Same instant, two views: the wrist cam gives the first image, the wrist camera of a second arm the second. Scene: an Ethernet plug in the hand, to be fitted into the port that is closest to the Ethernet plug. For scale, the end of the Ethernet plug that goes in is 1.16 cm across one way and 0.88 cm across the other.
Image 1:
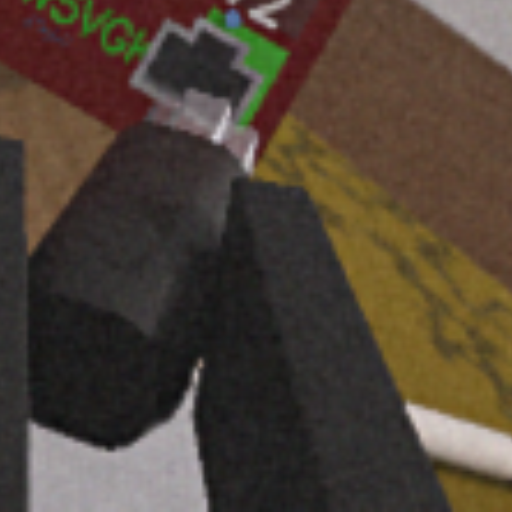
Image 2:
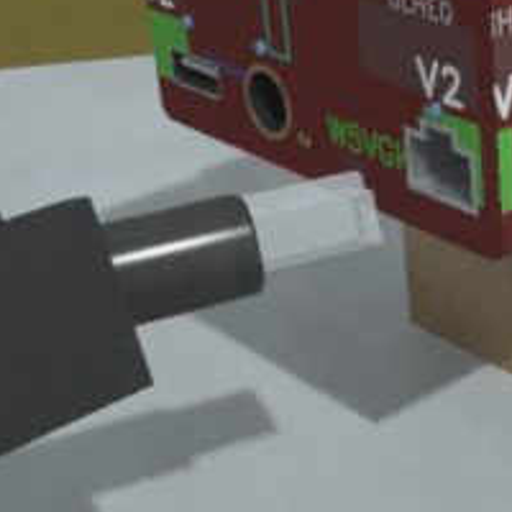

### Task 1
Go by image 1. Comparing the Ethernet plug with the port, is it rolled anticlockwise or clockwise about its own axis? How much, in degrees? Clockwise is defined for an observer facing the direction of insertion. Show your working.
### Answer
Across its tip, its midline runs from [152, 129] to [252, 160]
Matched to the port, that would run from [159, 112] to [246, 179]
So it's rolled about 21° anticlockwise
Final answer: anticlockwise, 21°
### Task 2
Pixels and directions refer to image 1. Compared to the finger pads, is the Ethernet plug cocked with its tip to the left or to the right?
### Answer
right
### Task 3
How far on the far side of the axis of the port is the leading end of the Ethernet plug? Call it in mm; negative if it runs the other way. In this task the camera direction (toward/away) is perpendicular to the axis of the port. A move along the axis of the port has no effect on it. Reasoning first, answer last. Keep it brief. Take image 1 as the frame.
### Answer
Image 1: tip at [202, 145], port at [197, 79]
Image 2: tip at [365, 214], port at [440, 170]
Let g be the gap along the axis, d the offset away from image 1's camera, and s the offset to the right in image 1
s ≈ -1.4 mm
In image 1 it looks 6.5 mm out along the axis: 0.42 g + 0.91 d + 0.01 s = 6.5
In image 2 it looks 10.7 mm out along the axis: 0.81 g - 0.17 d - 0.56 s = 10.7
Solving: g = 12.5 mm, d = 1.4 mm
Final answer: 1.4
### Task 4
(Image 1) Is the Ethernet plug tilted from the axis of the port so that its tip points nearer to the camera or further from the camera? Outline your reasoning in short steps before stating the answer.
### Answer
Tip at [202, 145]
50 mm back along its center line: [93, 344]
If it were straight, that would be at [283, 464]
The difference has a component of 143.7 px nearer to the camera
At about 12.77 px/mm, that's 143.7 / 12.77 = 11.3 mm
Its back end leans asin(11.3 / 50) = 13° that way, so its tip points further from the camera
Final answer: further
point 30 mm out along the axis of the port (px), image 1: [234, 216]
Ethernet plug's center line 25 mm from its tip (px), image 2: [162, 263]
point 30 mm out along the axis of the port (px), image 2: [245, 248]
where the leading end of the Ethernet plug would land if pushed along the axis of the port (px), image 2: [441, 183]
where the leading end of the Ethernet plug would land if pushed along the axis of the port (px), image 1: [188, 93]
